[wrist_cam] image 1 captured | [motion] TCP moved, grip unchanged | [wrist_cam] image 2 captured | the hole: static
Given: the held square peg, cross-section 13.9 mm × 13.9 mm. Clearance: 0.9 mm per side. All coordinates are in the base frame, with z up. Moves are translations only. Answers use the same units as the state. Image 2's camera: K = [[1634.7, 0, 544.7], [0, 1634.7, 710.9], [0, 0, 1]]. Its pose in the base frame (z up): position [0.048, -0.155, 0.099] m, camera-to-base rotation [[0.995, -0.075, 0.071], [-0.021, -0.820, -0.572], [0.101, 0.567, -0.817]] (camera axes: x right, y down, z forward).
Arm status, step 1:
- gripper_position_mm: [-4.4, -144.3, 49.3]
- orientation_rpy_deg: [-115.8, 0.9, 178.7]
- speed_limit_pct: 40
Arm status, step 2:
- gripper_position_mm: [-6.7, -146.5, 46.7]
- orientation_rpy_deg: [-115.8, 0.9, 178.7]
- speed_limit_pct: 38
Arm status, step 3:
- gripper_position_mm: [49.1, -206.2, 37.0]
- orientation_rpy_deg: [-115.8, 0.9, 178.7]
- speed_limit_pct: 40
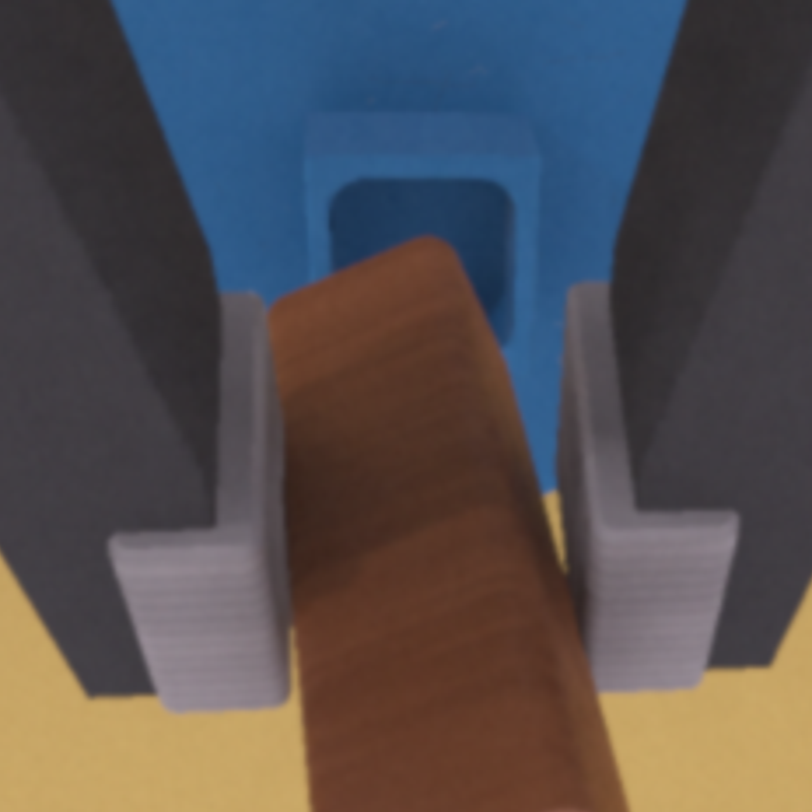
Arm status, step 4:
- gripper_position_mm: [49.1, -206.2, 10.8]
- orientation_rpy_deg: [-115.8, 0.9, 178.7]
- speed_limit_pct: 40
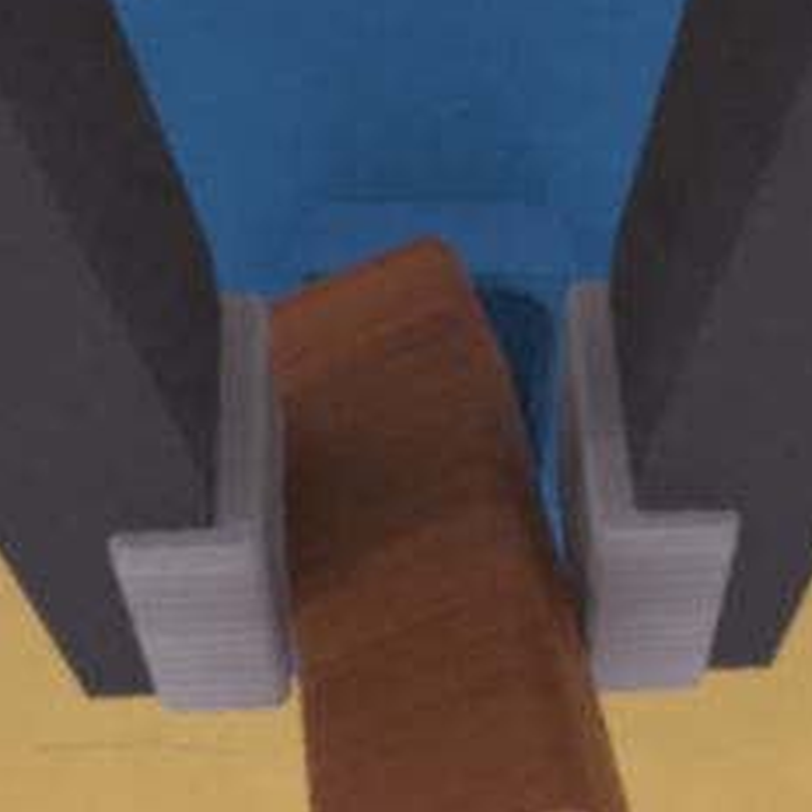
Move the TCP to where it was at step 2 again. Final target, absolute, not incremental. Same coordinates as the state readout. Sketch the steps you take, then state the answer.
Now at [49.1, -206.2, 10.8]
Move by [-55.8, 59.7, 35.9]
x: 49.1 - 55.8 = -6.7
y: -206.2 + 59.7 = -146.5
z: 10.8 + 35.9 = 46.7
=> [-6.7, -146.5, 46.7]
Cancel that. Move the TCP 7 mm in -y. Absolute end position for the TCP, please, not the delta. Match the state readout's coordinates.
[49.1, -213.2, 10.8]
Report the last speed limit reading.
40%
